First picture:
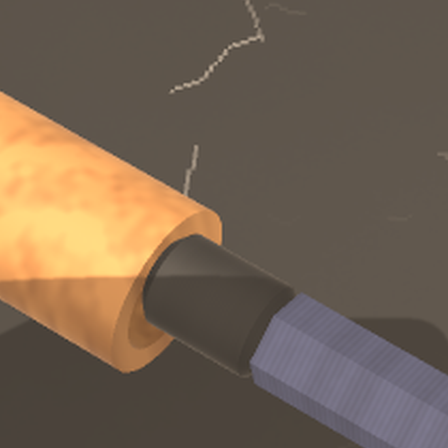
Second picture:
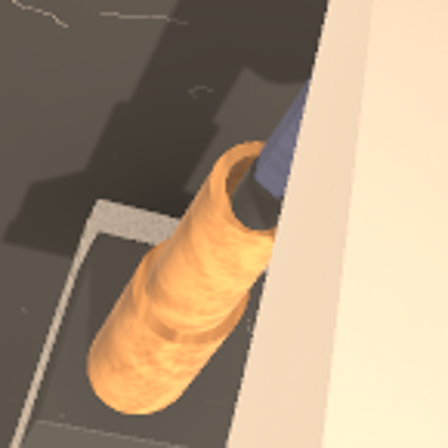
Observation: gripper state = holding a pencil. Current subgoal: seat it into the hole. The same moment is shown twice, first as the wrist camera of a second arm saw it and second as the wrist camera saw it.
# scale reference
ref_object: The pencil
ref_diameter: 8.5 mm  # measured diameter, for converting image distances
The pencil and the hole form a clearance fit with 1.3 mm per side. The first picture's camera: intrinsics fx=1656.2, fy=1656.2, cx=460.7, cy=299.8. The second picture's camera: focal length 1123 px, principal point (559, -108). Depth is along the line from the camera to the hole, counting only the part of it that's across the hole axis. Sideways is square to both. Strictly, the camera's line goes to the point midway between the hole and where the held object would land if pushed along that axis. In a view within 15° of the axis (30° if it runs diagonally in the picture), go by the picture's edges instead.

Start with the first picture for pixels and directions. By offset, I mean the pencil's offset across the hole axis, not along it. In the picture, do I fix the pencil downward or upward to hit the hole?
Fix it downward in the picture.
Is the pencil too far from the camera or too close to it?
Too close to the camera, by 3 mm.
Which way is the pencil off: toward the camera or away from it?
Toward the camera, 3 mm.
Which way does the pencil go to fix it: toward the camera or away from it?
Away from the camera, 3 mm.
